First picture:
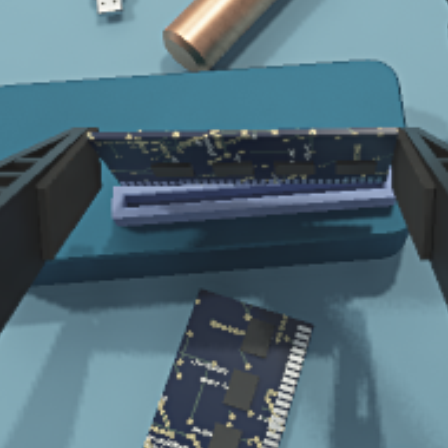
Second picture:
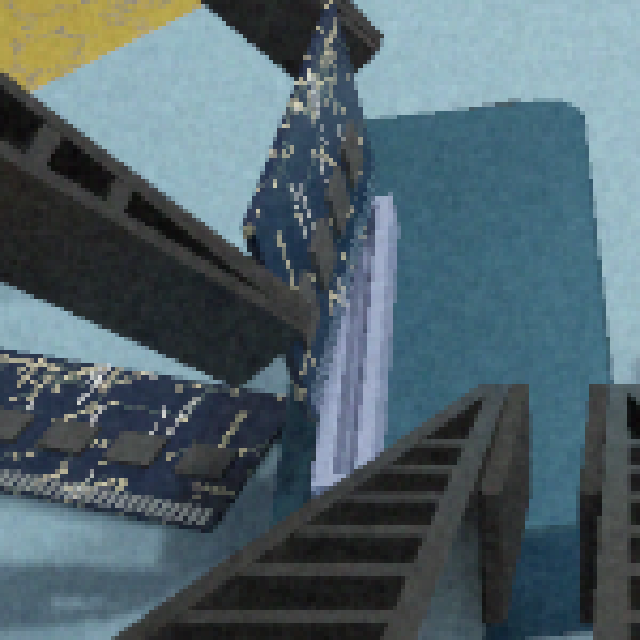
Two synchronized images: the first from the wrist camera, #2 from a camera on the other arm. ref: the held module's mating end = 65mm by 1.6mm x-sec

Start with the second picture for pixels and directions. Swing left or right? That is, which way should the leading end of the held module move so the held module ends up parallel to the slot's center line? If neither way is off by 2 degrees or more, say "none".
none
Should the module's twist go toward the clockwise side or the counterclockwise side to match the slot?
counterclockwise
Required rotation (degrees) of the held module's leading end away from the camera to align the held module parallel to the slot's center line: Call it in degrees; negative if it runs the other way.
+3
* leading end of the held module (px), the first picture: (253, 181)
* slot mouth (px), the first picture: (254, 191)
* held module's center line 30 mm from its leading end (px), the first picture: (242, 138)
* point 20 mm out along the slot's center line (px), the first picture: (251, 162)
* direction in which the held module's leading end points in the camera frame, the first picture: [0.04, 0.38, 0.92]
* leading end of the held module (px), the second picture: (346, 288)
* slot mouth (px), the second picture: (356, 324)
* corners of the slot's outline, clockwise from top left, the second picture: (358, 207), (376, 205), (353, 470), (331, 472)
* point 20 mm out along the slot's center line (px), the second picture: (329, 222)
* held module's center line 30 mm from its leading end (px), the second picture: (298, 119)
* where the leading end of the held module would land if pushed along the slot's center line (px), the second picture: (355, 324)
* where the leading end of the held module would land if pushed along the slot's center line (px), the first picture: (254, 191)
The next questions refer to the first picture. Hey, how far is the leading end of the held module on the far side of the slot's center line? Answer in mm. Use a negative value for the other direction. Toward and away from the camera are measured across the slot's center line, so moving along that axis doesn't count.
0.0
